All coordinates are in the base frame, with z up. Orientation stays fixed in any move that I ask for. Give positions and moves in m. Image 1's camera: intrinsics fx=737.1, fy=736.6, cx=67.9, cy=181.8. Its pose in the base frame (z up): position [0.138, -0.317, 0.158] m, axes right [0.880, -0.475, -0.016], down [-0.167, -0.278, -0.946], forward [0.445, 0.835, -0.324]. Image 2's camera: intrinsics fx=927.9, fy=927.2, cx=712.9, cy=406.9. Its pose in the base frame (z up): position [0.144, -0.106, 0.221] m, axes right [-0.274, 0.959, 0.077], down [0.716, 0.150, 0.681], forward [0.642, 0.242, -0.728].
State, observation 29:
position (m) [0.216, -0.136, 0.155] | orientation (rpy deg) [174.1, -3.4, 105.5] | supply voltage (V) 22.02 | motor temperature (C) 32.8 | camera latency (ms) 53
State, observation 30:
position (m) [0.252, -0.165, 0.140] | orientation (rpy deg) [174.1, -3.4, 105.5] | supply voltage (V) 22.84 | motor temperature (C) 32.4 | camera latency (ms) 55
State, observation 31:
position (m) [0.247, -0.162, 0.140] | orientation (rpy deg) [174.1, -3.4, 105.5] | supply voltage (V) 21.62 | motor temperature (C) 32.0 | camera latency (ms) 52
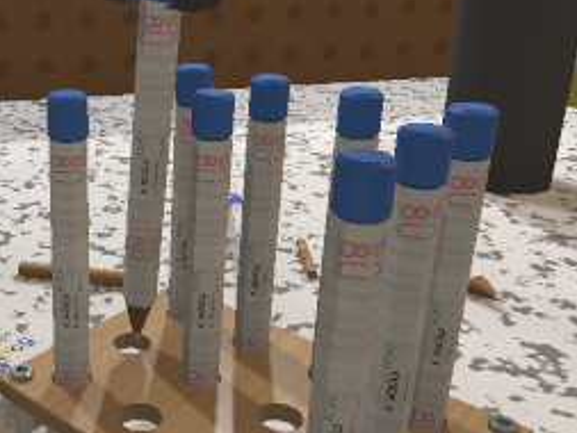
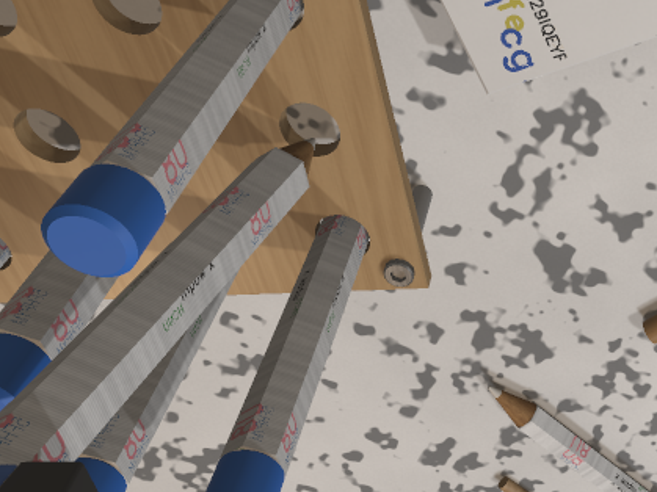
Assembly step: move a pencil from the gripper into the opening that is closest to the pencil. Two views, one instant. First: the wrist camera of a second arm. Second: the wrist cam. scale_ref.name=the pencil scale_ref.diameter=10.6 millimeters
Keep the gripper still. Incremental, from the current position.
[0.000, 0.000, 0.000]

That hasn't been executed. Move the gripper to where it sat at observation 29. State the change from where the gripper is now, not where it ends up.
[-0.031, 0.026, 0.015]
